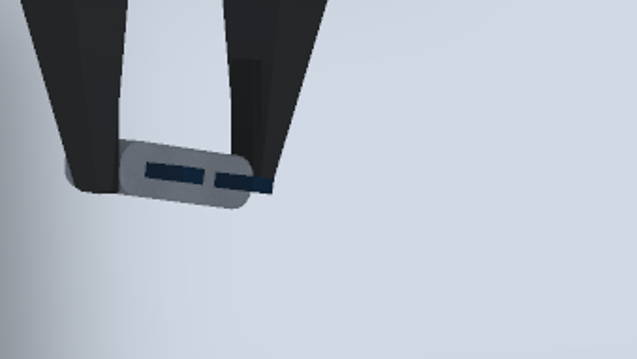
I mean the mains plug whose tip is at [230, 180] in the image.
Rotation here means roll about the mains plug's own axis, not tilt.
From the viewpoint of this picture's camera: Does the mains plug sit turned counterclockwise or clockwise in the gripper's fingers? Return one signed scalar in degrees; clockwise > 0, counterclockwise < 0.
9
